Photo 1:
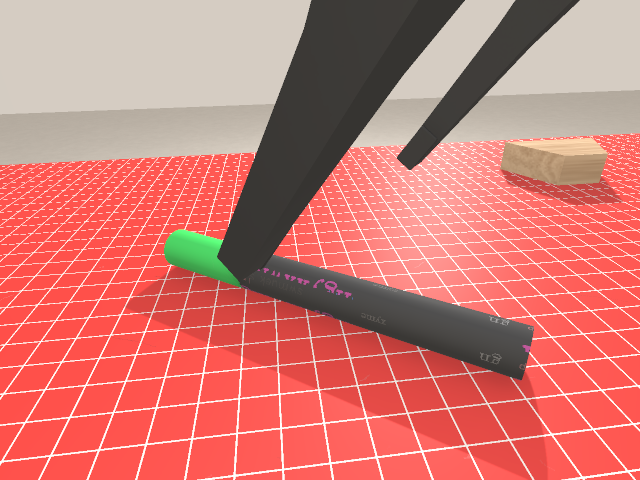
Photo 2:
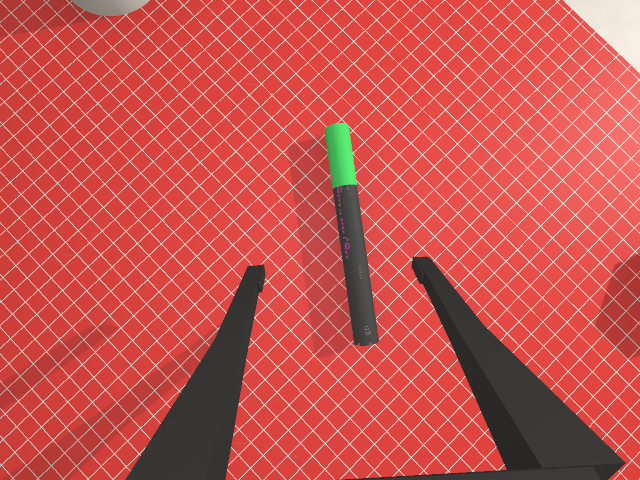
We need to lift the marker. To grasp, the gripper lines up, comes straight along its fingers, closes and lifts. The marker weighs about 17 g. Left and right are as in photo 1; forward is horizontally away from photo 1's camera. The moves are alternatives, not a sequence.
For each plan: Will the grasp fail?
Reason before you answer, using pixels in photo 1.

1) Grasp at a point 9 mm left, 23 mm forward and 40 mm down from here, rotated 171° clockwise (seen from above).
Open fingertips: (264, 341) and (353, 236)
Their height above the table: 11 mm
Way in: clear.
The fingers overlap it by 8 mm from their tips.
Width at the pads: 15 mm
Once gripped, the pads press on it about 15° from head-on.
Weight: about 17 g
Center of mass: (316, 289)
The pads can hold that.
Answer: No.

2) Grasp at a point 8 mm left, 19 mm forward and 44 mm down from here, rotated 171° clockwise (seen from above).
Open fingertips: (266, 361) and (355, 249)
Their height above the table: 7 mm
Way in: clear.
The fingers overlap it by 14 mm from their tips.
Width at the pads: 15 mm
Once gripped, the pads press on it about 5° from head-on.
Weight: about 17 g
Center of mass: (316, 289)
The pads can hold that.
Answer: No.

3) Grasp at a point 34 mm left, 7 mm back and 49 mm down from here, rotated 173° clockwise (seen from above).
Open fingertips: (139, 455) and (294, 294)
Their height above the table: 3 mm
Way in: a finger hits the marker at (264, 256).
Answer: Yes.

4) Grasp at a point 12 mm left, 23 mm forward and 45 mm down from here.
Open fingertips: (237, 348) and (357, 250)
Their height above the table: 6 mm
Way in: clear.
The fingers overlap it by 14 mm from their tips.
Width at the pads: 16 mm
Once gripped, the pads press on it about 5° from head-on.
Weight: about 17 g
Center of mass: (316, 289)
The pads can hold that.
Answer: No.

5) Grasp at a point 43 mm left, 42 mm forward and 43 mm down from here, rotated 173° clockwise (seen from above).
Open fingertips: (165, 309) and (281, 225)
Their height above the table: 9 mm
Way in: clear.
The fingers overlap it by 11 mm from their tips.
Width at the pads: 15 mm
Once gripped, the pads press on it head-on.
Weight: about 17 g
Center of mass: (316, 289)
The pads can hold that.
Answer: No.
